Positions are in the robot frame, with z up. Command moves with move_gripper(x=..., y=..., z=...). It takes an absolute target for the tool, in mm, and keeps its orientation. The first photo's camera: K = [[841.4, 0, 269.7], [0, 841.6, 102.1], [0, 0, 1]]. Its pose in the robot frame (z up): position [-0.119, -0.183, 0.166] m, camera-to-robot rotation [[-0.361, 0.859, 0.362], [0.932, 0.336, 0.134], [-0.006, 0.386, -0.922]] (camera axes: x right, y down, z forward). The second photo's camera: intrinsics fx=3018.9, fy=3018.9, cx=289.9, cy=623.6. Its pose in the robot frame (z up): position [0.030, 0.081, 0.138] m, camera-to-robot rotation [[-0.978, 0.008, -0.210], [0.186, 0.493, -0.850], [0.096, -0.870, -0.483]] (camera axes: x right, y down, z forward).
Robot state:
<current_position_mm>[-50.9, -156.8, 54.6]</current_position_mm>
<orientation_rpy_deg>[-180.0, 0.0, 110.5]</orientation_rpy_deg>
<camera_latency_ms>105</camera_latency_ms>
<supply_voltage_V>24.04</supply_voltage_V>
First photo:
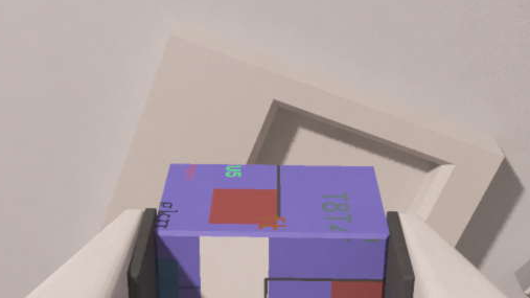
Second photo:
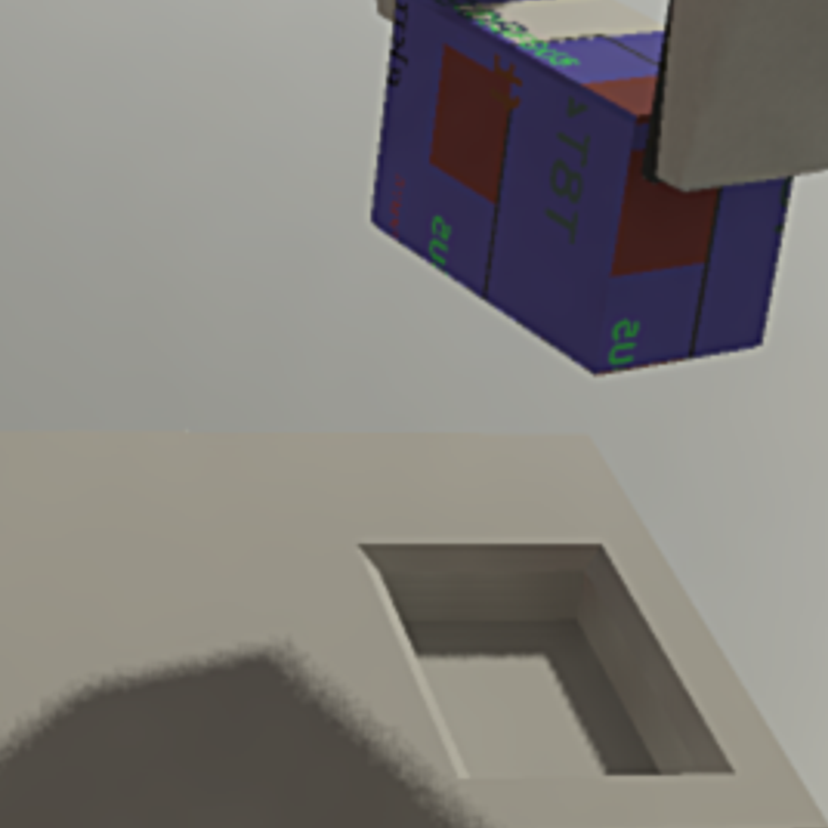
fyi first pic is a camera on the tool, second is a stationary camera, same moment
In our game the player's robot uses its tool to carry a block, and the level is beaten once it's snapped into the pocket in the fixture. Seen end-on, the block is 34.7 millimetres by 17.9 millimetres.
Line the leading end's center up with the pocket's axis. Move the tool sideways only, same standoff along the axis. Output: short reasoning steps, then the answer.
Now at [-50.9, -156.8, 54.6]
Move by [2.8, 17.1, 0.0]
x: -50.9 + 2.8 = -48.1
y: -156.8 + 17.1 = -139.7
z: 54.6 + 0.0 = 54.6
Answer: move_gripper(x=-48.1, y=-139.7, z=54.6)
